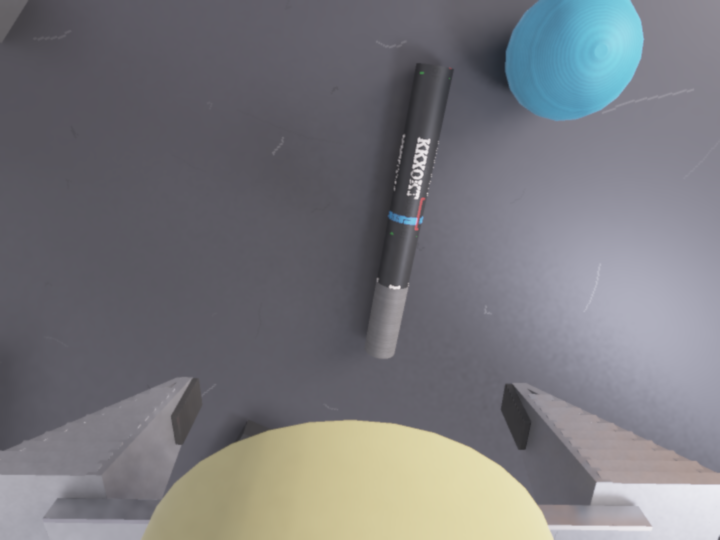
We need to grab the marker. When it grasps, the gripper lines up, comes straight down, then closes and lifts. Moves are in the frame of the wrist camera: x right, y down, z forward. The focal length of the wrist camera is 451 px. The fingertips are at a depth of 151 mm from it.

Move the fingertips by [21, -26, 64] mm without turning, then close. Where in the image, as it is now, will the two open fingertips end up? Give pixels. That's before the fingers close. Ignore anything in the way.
[293, 299] and [504, 303]

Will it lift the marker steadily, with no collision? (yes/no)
no

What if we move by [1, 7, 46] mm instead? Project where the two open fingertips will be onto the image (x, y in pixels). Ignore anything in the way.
[240, 378] and [471, 382]

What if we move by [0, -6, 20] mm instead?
[219, 362] and [486, 367]
